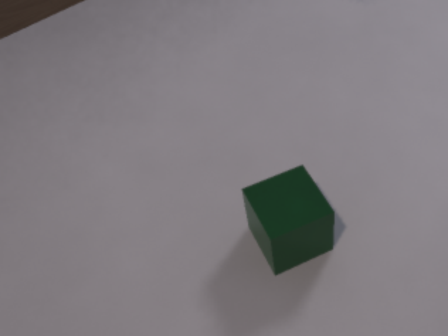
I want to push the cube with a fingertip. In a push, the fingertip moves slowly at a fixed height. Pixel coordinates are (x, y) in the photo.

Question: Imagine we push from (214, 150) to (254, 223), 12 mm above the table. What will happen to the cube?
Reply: It slides, and turns counterclockwise by about 35° (seen from above).
